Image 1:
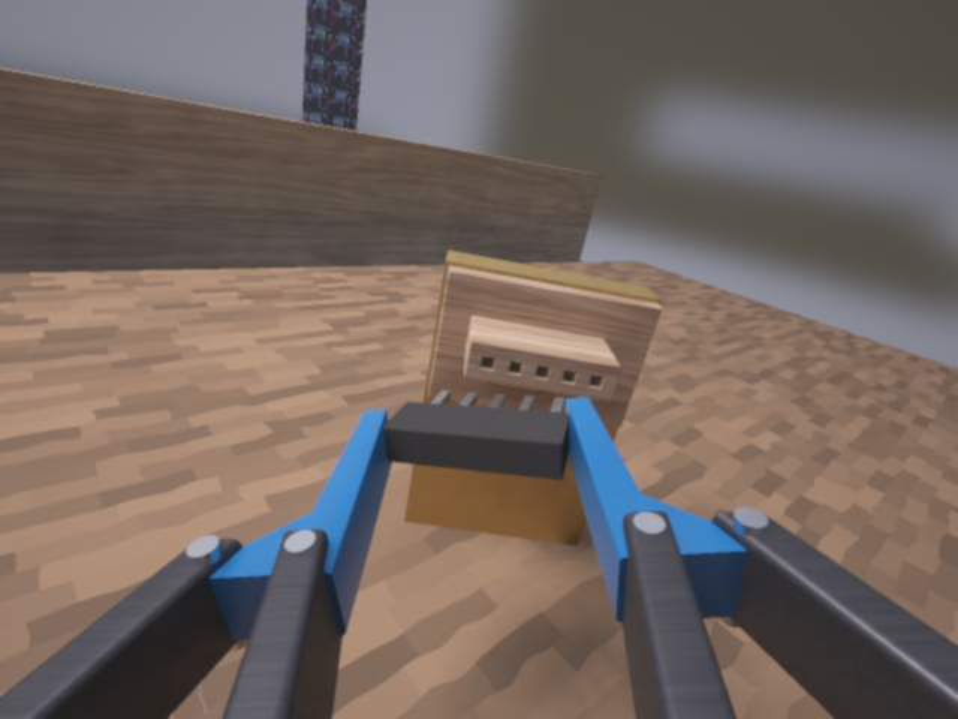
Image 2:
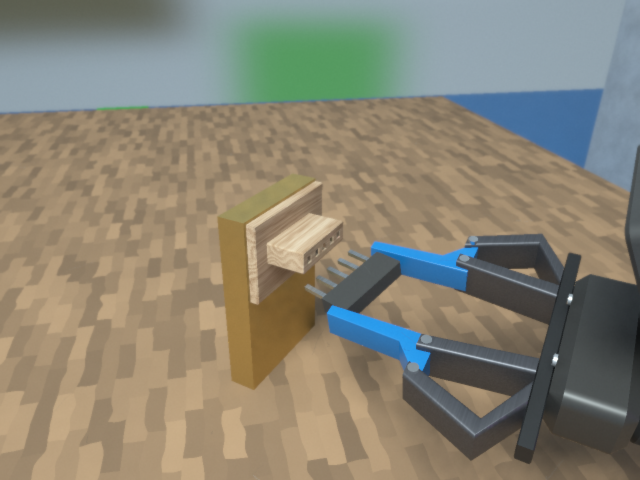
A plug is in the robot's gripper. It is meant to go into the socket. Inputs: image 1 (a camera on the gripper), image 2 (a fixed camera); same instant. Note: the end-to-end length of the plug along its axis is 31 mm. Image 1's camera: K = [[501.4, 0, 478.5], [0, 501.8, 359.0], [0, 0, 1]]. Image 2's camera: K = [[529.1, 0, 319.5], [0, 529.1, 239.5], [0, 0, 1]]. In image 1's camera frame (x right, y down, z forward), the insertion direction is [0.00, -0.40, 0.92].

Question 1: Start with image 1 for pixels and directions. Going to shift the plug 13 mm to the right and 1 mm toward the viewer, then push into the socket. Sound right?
No. Swing the plug's tail end 15° to the right and 7° away from the viewer, pivoting on its leading end. Roll it 14° clockwise, as seen from its tail end. Then make that move, and push it straight in.
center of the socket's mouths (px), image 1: [542, 372]
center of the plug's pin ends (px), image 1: [501, 398]
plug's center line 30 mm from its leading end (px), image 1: [469, 452]
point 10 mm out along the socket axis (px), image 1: [546, 388]
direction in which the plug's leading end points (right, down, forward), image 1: [0.28, -0.33, 0.90]
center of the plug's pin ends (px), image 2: [328, 269]
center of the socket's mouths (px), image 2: [324, 246]
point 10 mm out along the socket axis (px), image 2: [341, 250]
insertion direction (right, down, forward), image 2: [-0.88, -0.23, 0.43]
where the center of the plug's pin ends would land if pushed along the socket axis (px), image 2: [314, 265]
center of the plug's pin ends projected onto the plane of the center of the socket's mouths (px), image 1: [499, 384]
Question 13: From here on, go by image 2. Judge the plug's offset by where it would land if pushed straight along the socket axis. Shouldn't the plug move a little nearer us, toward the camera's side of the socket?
No
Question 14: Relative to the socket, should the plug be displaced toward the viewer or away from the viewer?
Away from the viewer
